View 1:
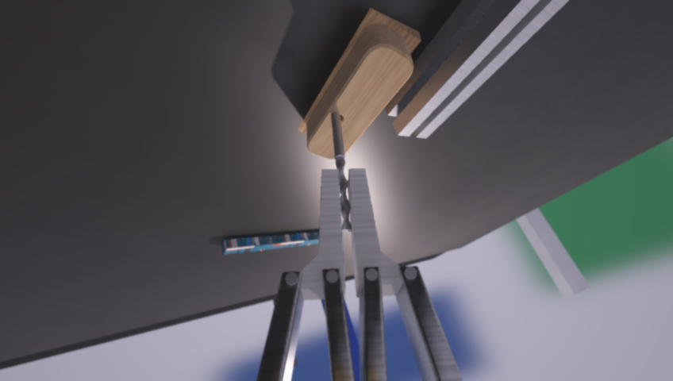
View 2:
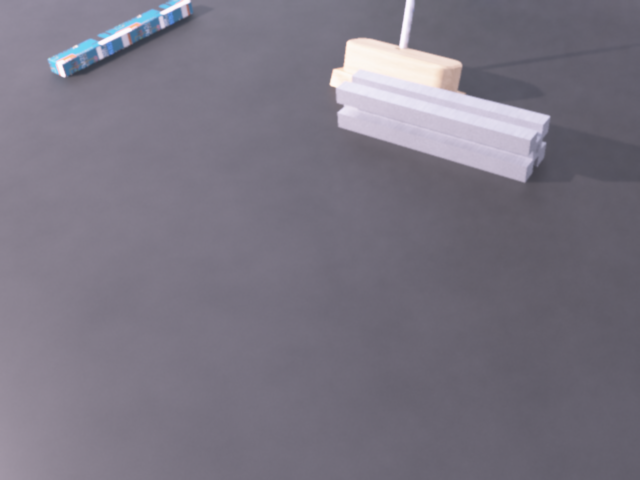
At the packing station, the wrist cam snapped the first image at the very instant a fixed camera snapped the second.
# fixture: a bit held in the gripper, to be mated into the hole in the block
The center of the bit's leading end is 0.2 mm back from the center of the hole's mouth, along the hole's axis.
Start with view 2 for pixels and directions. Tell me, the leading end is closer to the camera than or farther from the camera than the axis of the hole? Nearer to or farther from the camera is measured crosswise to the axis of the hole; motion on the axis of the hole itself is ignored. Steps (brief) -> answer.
View 2: leading end at (403, 48), hole at (398, 48)
View 1: leading end at (335, 114), hole at (338, 118)
Let g be the gap along the axis, d the offset away from view 2's camera, and s the offset to the right in view 2
s ≈ 3.2 mm
In view 2 it looks 0.6 mm out along the axis: 0.98 g + 0.19 d = 0.6
In view 1 it looks -1.9 mm across the axis (right is positive): -1.0 d + 0.06 s = -1.9
Solving: g = 0.2 mm, d = 2.1 mm
So: farther

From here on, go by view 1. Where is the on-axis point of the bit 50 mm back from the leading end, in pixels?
(342, 180)

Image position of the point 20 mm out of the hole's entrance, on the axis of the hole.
(340, 142)

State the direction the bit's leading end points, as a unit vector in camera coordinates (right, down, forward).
[-0.09, -0.82, 0.56]

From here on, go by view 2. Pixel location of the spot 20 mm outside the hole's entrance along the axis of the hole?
(403, 20)

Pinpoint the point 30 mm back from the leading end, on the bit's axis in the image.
(410, 6)

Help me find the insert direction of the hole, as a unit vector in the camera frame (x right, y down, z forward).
[-0.11, 0.89, 0.45]

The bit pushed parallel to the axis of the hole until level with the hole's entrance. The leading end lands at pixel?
(403, 48)

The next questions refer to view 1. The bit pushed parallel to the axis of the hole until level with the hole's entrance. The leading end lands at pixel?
(335, 114)

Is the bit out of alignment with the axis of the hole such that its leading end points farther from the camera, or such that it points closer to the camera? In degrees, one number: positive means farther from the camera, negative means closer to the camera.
0

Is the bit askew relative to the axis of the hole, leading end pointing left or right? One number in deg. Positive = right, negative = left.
-2

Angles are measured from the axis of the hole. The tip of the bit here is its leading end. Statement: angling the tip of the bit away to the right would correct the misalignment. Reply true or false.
true
